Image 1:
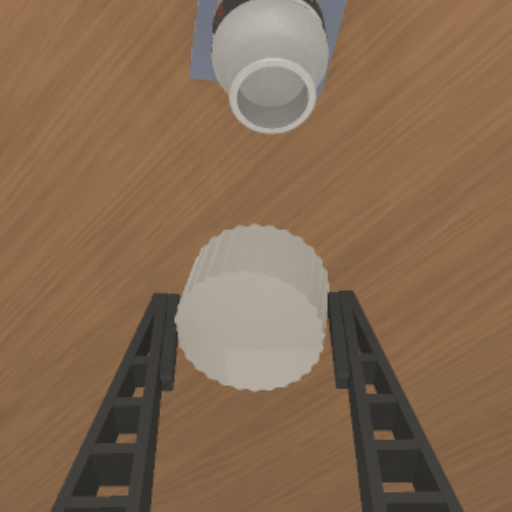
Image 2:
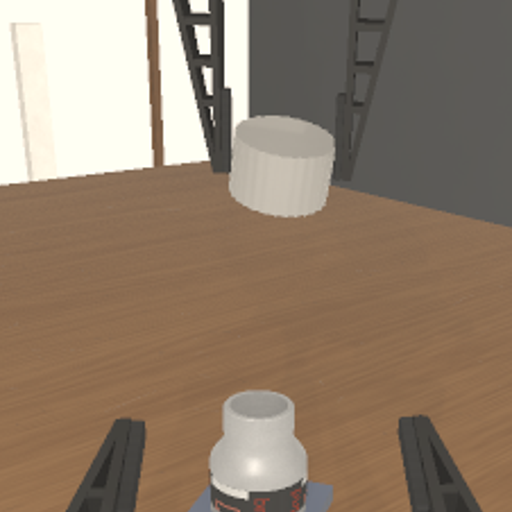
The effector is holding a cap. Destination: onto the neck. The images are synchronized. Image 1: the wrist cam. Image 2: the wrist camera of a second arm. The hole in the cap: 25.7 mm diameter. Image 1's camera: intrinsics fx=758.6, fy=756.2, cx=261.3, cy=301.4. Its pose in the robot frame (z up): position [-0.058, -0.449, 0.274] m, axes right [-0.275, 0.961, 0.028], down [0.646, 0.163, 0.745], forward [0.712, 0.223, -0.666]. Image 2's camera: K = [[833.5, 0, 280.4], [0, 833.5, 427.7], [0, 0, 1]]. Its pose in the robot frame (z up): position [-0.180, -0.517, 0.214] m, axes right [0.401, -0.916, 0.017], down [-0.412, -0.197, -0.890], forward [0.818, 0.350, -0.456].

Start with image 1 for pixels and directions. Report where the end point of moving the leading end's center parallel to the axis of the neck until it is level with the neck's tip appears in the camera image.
x=253, y=97
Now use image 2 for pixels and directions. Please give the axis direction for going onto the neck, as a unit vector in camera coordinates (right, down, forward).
[-0.02, 0.89, 0.46]
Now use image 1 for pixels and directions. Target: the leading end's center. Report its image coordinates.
x=260, y=284
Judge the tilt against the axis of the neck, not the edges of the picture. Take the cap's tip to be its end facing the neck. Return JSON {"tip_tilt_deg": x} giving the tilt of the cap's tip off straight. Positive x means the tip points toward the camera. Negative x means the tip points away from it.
{"tip_tilt_deg": -14}
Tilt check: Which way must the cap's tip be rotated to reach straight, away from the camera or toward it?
The tip must be rotated 14° toward the camera.
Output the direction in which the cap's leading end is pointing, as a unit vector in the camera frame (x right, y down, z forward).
[0.12, -0.57, 0.81]
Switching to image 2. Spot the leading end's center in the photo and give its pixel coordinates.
x=277, y=193
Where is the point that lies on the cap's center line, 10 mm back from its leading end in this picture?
x=282, y=161
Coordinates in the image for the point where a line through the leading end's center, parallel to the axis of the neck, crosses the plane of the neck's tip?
x=274, y=406
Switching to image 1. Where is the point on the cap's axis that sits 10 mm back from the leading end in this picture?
x=254, y=311
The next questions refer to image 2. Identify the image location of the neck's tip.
x=259, y=404
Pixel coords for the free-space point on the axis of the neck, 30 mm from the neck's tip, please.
x=259, y=321
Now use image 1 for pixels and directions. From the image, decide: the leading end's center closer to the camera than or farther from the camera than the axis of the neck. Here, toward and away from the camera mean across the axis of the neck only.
Closer
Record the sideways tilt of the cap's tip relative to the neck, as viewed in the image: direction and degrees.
Right, 8°
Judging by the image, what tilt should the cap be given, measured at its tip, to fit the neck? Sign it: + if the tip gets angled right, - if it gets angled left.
-8°
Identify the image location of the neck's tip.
x=272, y=98
